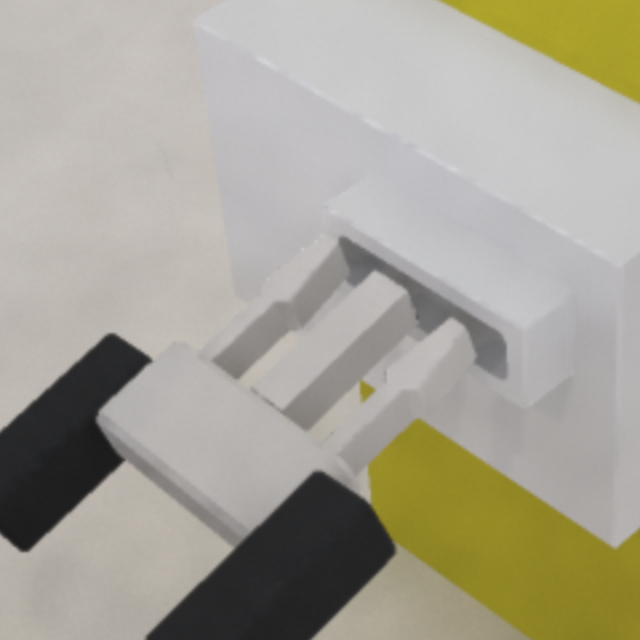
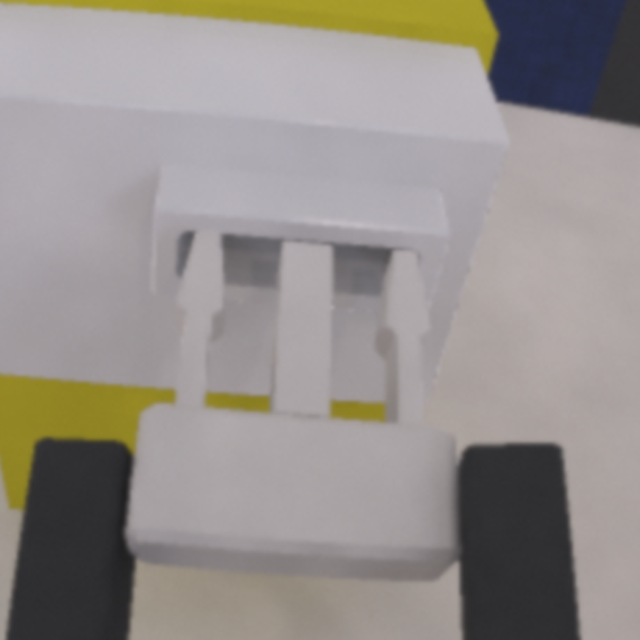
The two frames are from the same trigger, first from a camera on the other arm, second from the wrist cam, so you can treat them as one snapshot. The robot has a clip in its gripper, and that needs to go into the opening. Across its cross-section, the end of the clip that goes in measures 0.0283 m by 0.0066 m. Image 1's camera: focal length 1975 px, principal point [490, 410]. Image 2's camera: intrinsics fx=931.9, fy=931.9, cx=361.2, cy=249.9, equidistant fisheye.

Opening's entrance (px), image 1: [420, 306]
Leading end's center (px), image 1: [399, 294]
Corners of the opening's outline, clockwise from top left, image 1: [337, 231], [506, 336], [507, 384], [341, 279]
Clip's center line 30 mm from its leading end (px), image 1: [225, 461]
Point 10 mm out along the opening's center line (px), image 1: [363, 346]
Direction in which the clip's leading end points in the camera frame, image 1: [0.68, -0.68, 0.29]
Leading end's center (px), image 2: [304, 256]
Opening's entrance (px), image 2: [298, 265]
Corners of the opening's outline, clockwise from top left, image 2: [177, 229], [423, 250], [410, 298], [175, 280]
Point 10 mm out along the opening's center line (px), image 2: [299, 322]
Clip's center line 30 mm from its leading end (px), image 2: [295, 501]
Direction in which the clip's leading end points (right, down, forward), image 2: [0.00, -0.81, 0.59]
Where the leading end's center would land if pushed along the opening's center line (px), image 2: [304, 237]
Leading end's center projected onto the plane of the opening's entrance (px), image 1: [420, 280]
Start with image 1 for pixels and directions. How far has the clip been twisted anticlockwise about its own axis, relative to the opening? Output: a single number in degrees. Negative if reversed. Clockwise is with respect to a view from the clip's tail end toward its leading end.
0
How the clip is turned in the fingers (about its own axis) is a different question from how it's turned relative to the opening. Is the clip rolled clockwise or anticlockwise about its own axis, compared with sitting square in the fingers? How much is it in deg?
Clockwise, 10°
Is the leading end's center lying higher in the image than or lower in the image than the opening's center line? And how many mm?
Higher, 3 mm
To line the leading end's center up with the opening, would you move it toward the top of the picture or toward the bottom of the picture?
Down
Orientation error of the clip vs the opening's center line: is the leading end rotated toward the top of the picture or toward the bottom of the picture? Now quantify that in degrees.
Up, 8°
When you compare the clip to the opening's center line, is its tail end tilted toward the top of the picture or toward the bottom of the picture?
Down
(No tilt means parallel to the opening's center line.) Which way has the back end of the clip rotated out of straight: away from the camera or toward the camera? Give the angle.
Away from the camera, 12°
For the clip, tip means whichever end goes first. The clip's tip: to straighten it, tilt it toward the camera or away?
Away, by 12°.
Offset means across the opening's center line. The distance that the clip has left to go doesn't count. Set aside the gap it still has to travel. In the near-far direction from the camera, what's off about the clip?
It's too near the camera.
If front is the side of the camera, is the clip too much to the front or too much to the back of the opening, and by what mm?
Too much to the front, 4 mm.
